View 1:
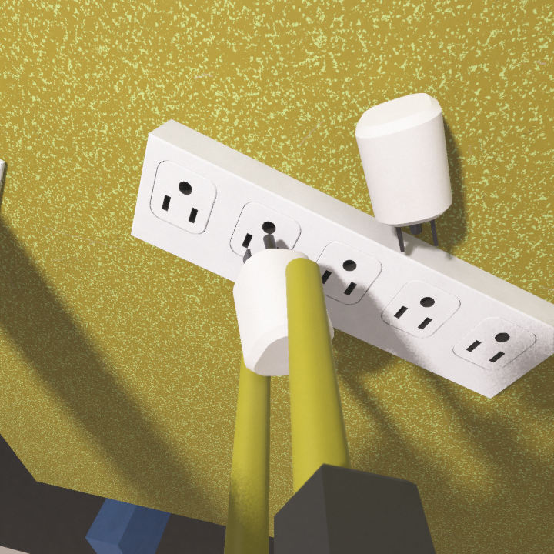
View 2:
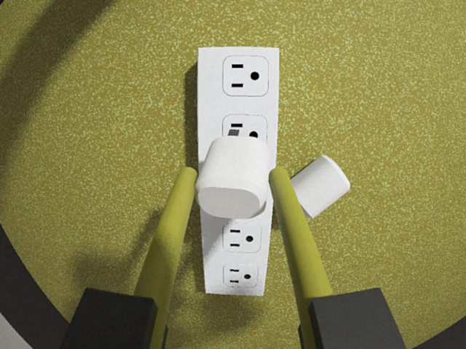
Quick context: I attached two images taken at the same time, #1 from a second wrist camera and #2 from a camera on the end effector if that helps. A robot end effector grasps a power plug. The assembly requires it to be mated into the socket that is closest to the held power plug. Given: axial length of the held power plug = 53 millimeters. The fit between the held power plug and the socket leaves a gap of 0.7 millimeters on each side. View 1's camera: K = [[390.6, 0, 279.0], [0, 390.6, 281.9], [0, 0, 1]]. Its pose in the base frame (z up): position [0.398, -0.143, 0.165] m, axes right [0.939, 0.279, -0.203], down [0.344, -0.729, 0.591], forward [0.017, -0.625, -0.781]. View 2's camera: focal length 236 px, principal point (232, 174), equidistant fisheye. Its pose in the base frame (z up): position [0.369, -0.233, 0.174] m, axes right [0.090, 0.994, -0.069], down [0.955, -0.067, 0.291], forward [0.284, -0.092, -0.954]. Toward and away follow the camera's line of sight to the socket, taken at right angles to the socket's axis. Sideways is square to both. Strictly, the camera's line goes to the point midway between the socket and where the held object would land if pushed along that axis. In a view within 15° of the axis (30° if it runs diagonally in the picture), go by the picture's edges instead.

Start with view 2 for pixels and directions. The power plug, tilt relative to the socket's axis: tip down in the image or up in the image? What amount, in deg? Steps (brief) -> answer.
Tip at (243, 138)
50 mm back along its center line: (229, 199)
If it were straight, that would be at (240, 155)
The difference has a component of 48.5 px down in the image
At about 2.12 px/mm, that's 48.5 / 2.12 = 22.9 mm
Its tail end leans asin(22.9 / 50) = 27° that way, so its tip points up in the image
Final answer: Up, 27 degrees

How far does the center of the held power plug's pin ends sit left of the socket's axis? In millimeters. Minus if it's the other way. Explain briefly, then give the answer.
Tip at (243, 138), socket at (244, 135)
Gap along the axis ≈ 5.3 mm
Pushed straight in, it lands at (243, 137)
Its miss has a component of 1.0 px left
Scale that way ≈ 1.54 px/mm
Offset = 1.0 / 1.54 = 0.6 mm
Final answer: 0.6

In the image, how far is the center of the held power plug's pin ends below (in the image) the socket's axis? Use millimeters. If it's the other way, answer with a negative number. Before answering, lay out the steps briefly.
Tip at (243, 138), socket at (244, 135)
Gap along the axis ≈ 5.3 mm
Pushed straight in, it lands at (243, 137)
Its miss has a component of 2.2 px down in the image
Scale that way ≈ 1.52 px/mm
Offset = 2.2 / 1.52 = 1.4 mm
Final answer: 1.4
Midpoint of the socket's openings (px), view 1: (264, 238)
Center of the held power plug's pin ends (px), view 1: (263, 246)
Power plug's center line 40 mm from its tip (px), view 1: (283, 325)
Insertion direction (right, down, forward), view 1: [0.20, -0.59, 0.78]
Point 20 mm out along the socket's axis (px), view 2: (243, 139)
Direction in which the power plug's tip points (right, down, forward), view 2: [0.16, -0.69, 0.70]
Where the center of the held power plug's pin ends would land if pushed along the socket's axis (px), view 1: (266, 240)
